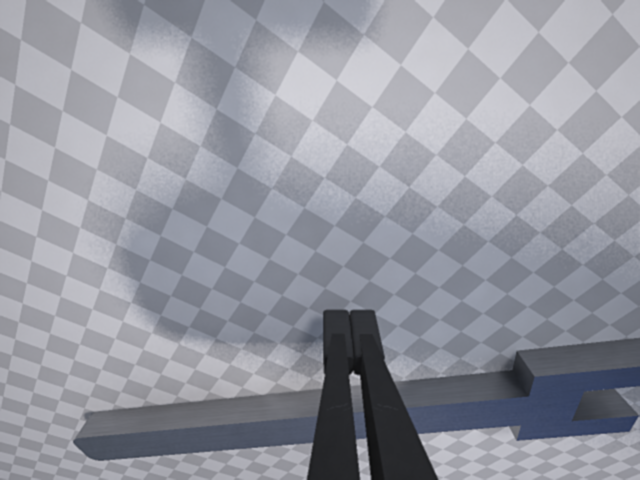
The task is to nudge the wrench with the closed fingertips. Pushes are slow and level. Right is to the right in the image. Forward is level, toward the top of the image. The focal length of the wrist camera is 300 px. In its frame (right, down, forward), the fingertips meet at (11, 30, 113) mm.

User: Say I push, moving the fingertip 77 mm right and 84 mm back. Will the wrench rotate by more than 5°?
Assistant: Yes

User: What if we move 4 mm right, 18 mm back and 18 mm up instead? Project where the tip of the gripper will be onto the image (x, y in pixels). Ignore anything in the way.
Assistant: (362, 391)
